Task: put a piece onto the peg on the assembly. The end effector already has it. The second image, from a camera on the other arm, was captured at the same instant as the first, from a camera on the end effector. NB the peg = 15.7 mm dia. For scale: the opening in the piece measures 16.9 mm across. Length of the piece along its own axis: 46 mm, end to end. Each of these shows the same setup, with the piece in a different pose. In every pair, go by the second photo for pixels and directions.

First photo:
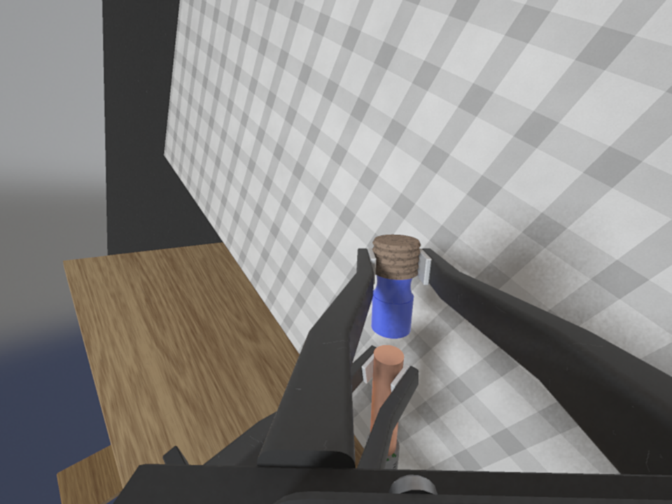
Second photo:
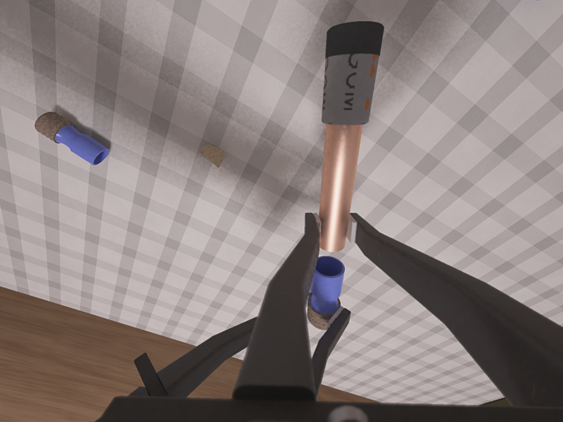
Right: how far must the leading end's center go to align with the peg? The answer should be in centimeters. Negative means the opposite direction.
0.0
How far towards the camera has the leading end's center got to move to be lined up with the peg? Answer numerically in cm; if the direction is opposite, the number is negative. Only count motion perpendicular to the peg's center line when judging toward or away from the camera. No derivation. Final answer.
0.0
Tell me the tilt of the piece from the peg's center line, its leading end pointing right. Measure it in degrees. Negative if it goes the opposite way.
0
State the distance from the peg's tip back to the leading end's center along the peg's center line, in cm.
1.7 cm

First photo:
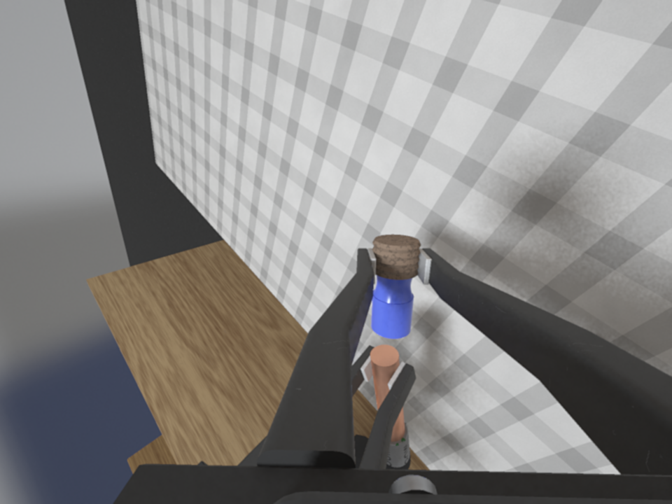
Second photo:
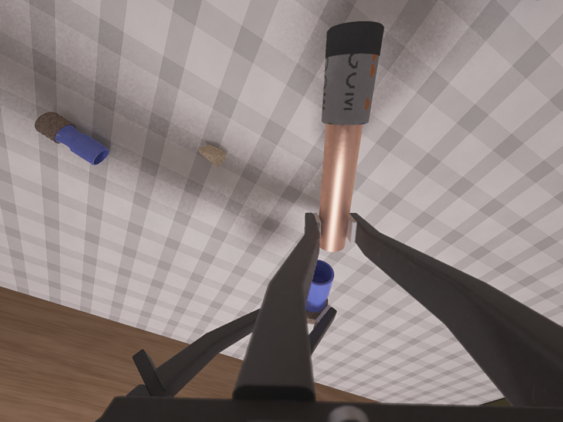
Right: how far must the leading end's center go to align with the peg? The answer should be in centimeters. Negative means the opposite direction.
+0.6
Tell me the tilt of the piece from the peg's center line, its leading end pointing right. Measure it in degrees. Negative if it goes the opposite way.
+4
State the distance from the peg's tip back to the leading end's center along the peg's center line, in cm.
2.2 cm

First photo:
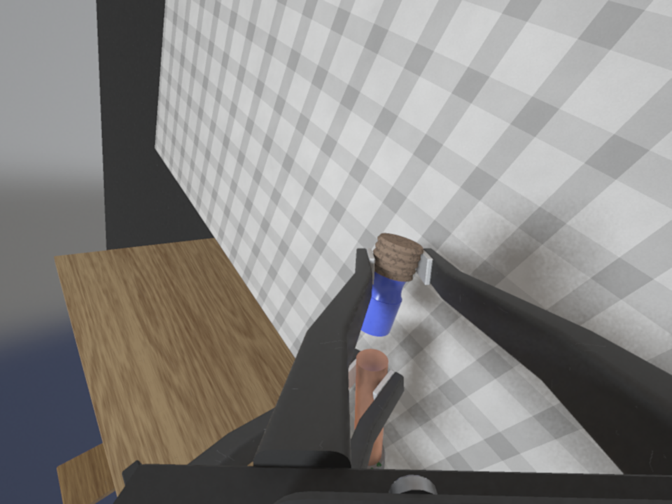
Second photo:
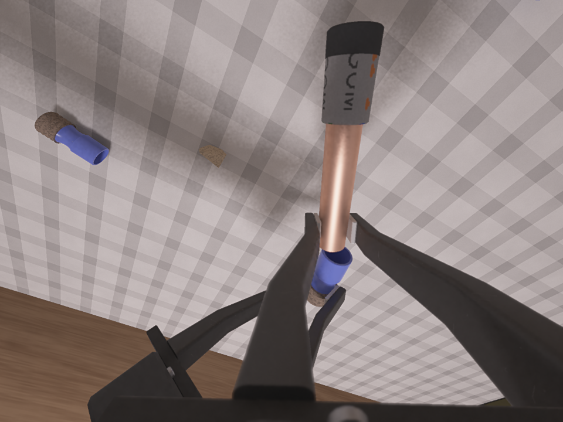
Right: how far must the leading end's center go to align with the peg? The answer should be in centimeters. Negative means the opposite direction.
-0.5
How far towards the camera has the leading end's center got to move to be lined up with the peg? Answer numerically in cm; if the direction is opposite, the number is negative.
+0.9
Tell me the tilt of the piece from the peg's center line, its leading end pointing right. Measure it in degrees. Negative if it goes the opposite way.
+13
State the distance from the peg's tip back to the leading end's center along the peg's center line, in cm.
1.3 cm

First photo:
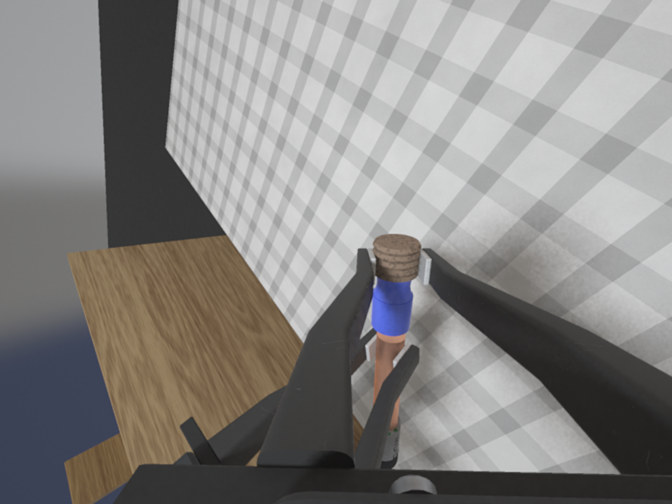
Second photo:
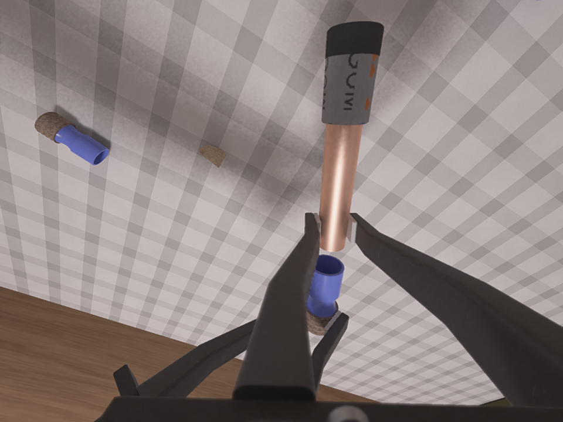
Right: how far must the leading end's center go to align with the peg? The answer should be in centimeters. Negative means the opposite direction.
+0.1
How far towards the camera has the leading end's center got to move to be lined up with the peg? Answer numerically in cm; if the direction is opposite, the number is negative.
-0.6
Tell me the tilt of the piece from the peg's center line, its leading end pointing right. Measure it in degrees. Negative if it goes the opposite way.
+2
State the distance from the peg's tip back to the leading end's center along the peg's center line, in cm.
1.0 cm

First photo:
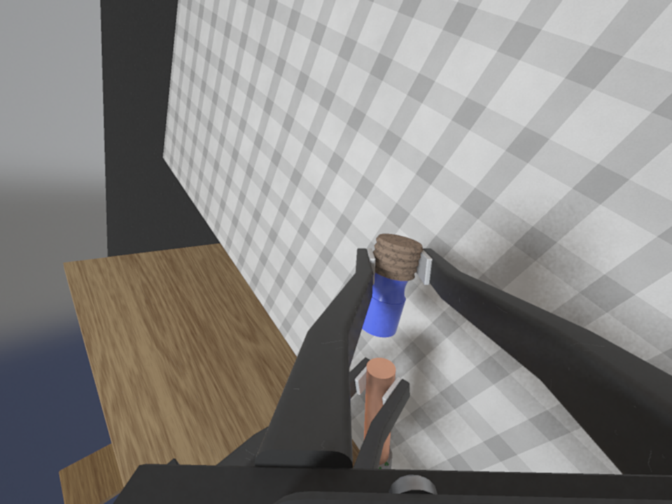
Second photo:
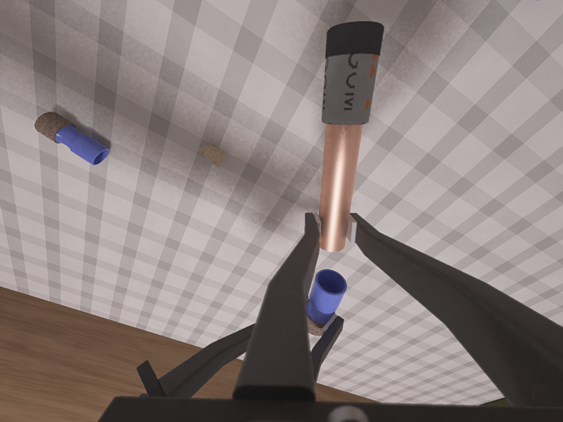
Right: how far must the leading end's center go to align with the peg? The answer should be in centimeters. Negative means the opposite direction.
-0.3
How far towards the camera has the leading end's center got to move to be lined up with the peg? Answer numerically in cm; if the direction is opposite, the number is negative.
-0.2
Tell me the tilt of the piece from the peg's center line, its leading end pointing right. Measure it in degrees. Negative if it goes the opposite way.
+10
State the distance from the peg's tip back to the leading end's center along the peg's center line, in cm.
2.7 cm
